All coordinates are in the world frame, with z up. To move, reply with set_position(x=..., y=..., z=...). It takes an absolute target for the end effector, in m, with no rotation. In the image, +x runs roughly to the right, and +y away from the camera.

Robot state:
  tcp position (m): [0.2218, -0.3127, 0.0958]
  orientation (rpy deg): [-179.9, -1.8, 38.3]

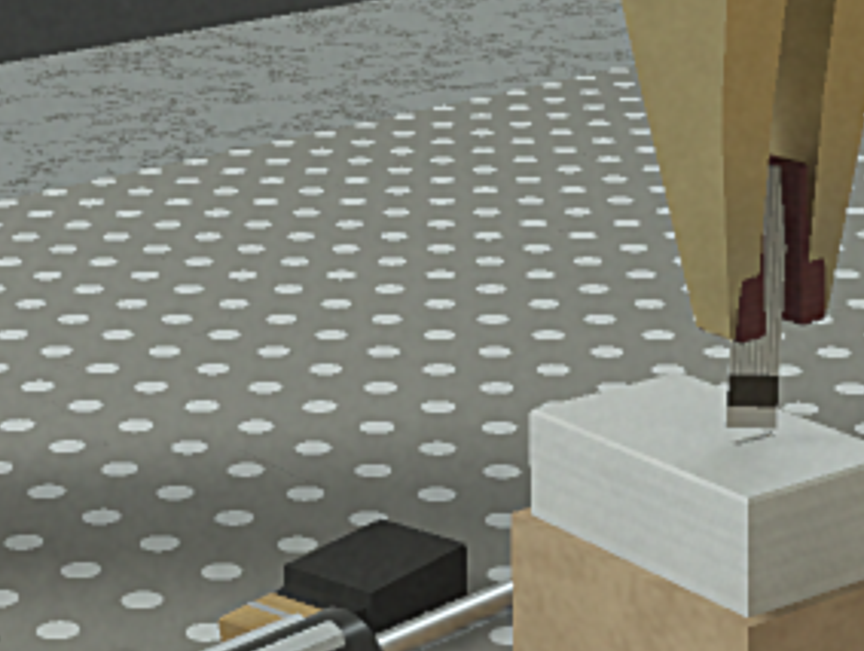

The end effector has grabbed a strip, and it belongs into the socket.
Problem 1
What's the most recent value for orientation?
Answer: [-179.9, -1.8, 38.3]

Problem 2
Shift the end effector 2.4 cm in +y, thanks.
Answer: set_position(x=0.2218, y=-0.2887, z=0.0958)
